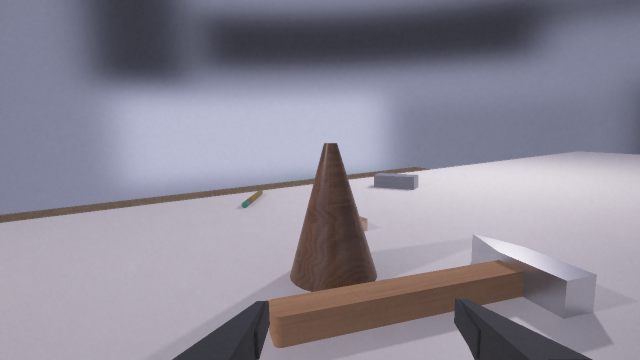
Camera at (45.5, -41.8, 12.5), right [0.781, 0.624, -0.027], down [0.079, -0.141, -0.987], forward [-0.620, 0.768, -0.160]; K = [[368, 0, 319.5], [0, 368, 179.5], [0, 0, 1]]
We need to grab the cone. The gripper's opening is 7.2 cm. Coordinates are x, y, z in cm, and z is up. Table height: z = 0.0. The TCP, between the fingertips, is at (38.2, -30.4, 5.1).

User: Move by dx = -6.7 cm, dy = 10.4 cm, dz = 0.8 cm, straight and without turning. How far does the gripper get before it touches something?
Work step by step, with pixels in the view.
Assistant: Path of the gripper's tip: (361, 311) to (359, 211)
Height above the table: 5.1 cm to 5.9 cm
Nothing is in the way.
Answer: All the way
